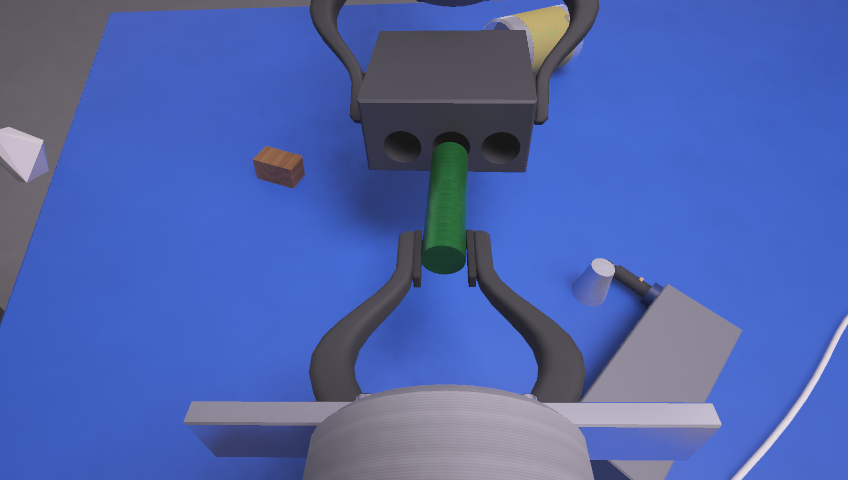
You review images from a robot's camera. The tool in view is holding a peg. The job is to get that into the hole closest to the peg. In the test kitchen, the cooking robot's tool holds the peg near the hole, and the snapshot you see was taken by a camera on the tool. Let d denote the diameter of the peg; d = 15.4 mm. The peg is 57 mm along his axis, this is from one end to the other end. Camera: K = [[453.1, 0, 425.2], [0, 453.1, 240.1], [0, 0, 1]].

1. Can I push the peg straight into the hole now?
Yes. It's lined up and straight, so slide it straight in.
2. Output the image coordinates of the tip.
x=449, y=157
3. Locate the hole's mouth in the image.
x=451, y=147
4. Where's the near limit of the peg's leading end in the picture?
x=450, y=142
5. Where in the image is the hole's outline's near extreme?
x=452, y=131
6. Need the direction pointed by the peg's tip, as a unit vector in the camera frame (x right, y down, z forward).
[0.08, -0.74, 0.67]
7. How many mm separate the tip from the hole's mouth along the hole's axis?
7 mm
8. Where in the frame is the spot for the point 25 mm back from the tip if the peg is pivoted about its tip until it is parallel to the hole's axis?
x=447, y=196
